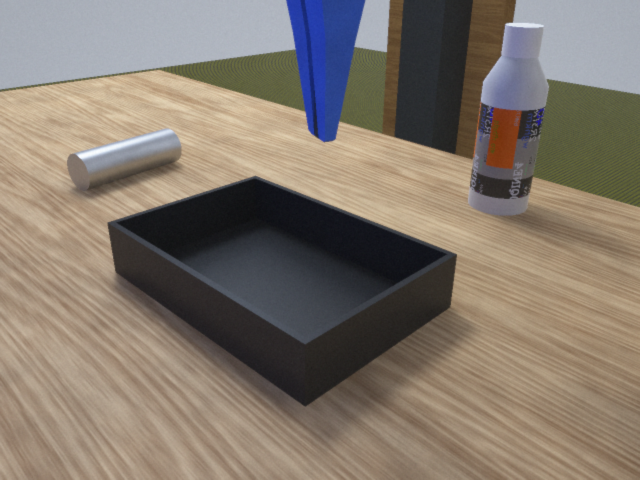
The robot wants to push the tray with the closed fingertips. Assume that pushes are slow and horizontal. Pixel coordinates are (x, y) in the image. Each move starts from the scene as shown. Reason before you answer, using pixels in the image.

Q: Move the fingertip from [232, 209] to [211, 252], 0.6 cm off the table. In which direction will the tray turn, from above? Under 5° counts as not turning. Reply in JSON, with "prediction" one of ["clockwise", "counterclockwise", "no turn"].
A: Center of mass: [274, 273]
Looking along the push, its line passes 5.0 cm right of the center of mass.
Pushing on the right turns it counterclockwise.
Answer: {"prediction": "counterclockwise"}

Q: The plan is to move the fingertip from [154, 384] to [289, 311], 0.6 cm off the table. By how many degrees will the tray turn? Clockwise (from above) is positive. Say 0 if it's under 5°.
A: Center of mass: [274, 273]
Looking along the push, its line passes 3.3 cm right of the center of mass.
Pushing on the right turns it counterclockwise.
Answer: -15

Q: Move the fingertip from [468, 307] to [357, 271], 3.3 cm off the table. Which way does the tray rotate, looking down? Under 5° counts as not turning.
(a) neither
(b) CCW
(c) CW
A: Center of mass: [274, 273]
The line of the push goes through the center of mass.
That leaves almost no lever to turn it.
Answer: a

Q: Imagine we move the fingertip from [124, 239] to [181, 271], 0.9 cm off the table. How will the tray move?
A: Center of mass: [274, 273]
Looking along the push, its line passes 3.6 cm right of the center of mass.
Pushing on the right turns it counterclockwise.
Answer: It slides, and turns counterclockwise by about 15° (seen from above).

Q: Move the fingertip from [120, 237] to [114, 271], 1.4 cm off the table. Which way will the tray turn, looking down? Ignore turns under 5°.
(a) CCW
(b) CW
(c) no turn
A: Center of mass: [274, 273]
Looking along the push, its line passes 9.9 cm right of the center of mass.
Pushing on the right turns it counterclockwise.
Answer: a

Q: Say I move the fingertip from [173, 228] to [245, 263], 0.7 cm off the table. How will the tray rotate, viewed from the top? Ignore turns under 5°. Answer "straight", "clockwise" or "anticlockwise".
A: Center of mass: [274, 273]
Looking along the push, its line passes 0.2 cm left of the center of mass.
That leaves almost no lever to turn it.
Answer: straight
